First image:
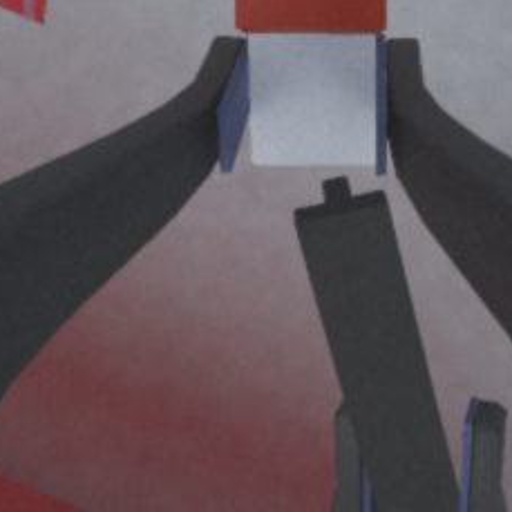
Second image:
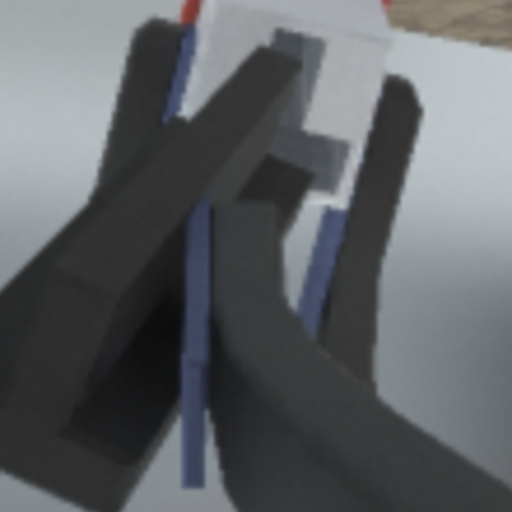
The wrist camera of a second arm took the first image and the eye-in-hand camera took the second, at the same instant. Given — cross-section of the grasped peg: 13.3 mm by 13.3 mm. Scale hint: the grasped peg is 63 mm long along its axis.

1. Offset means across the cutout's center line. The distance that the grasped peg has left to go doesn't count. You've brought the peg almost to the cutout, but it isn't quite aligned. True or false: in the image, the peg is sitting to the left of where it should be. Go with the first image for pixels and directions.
False
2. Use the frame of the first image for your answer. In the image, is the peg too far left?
No
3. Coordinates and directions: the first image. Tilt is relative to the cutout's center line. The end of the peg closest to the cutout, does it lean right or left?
It leans left.
